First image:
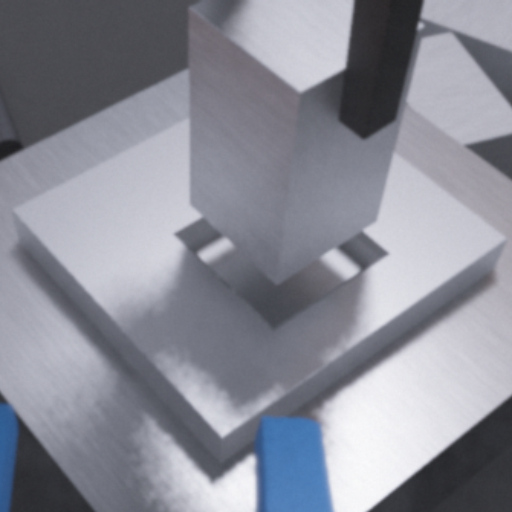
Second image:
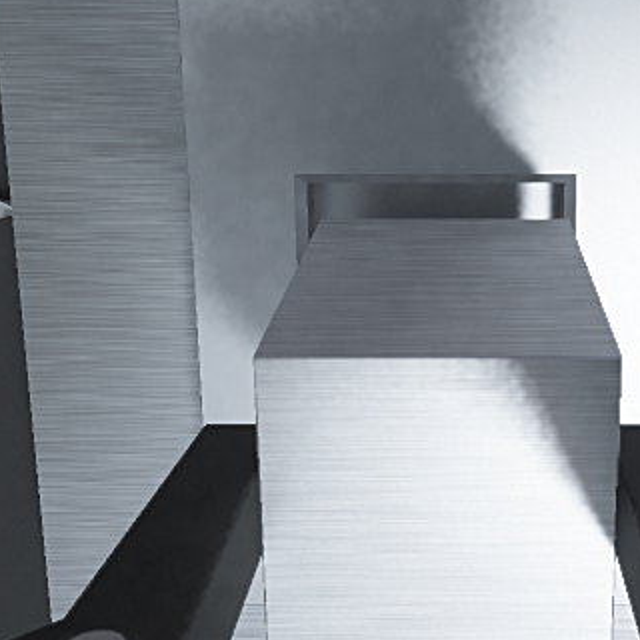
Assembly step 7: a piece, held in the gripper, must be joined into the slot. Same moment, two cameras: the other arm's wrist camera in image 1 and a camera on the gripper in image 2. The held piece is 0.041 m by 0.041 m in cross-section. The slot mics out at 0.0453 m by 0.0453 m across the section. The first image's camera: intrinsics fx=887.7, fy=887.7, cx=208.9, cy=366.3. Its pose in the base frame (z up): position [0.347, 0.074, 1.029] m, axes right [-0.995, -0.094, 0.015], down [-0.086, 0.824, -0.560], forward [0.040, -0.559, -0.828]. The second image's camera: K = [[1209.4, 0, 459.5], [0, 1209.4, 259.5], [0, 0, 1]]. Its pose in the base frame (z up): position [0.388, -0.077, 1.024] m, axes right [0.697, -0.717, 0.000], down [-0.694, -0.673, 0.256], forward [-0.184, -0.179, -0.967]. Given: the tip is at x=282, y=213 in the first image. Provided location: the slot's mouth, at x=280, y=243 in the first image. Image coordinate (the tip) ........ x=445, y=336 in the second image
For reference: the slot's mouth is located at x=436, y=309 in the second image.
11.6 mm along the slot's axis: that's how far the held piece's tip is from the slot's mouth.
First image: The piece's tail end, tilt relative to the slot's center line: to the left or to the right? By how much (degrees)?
0.0 deg
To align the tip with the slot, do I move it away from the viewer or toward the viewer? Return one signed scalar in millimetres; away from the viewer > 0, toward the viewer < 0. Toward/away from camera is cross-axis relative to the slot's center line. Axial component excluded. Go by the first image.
-2.0
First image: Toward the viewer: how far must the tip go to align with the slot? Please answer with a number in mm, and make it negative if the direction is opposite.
2.0
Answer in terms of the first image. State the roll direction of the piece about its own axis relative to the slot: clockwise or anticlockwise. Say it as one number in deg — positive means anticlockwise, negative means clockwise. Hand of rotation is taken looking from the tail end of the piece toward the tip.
0.0
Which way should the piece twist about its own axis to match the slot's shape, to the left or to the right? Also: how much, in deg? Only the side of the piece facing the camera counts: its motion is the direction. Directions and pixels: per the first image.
0.0 deg
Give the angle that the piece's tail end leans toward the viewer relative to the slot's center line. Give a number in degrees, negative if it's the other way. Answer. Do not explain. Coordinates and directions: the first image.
0.0
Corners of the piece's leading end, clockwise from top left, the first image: x=189, y=205, x=288, y=149, x=376, y=221, x=276, y=285
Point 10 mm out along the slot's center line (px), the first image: x=283, y=222
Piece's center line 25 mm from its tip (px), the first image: x=290, y=151
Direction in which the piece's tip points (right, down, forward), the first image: [-0.02, 0.56, 0.83]
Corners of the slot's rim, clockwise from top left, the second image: x=305, y=185, x=565, y=185, x=560, y=427, x=313, y=427
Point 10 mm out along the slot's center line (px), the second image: x=434, y=327
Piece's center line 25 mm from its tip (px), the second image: x=443, y=389
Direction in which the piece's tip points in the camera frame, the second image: [0.00, -0.26, 0.97]
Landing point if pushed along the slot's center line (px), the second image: x=446, y=315
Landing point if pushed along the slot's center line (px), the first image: x=279, y=238
